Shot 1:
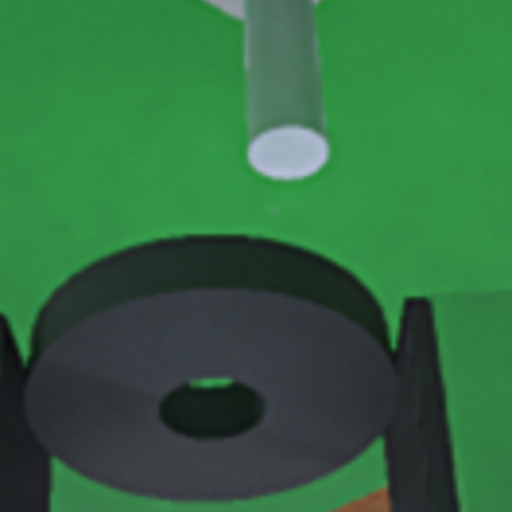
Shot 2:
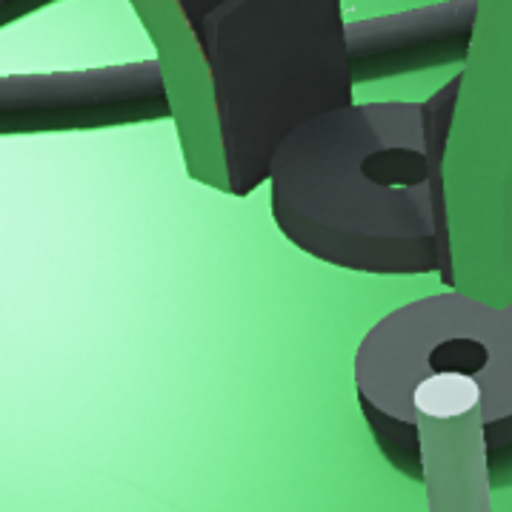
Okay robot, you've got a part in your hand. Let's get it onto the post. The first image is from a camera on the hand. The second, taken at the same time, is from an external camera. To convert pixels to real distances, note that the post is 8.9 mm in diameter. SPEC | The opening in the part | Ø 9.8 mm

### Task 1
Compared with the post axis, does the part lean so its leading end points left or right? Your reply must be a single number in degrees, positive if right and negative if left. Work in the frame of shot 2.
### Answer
-6.1
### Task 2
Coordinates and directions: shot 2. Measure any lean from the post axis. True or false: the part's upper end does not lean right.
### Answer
false
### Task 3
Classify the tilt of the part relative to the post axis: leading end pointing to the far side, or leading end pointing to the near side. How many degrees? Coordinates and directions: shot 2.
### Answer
Near side, 4.3°
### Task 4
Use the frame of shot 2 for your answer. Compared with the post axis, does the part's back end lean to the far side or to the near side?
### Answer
Far side
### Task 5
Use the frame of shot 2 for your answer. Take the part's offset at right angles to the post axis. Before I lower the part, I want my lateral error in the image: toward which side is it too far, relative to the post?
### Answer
The left.
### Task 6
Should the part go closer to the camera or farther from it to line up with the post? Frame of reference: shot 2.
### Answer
Closer
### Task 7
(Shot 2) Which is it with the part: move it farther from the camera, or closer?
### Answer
Move it closer to the camera, 9 mm.
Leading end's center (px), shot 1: [209, 355]
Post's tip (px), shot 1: [288, 153]
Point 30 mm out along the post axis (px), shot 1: [304, 396]
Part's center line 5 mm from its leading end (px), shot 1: [211, 400]
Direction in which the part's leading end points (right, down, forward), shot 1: [-0.08, -0.73, 0.68]
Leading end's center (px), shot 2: [397, 205]
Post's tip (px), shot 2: [446, 395]
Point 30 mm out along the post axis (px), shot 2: [427, 230]
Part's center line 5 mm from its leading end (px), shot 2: [397, 174]
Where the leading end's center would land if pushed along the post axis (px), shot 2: [415, 355]
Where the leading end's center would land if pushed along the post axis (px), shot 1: [207, 130]
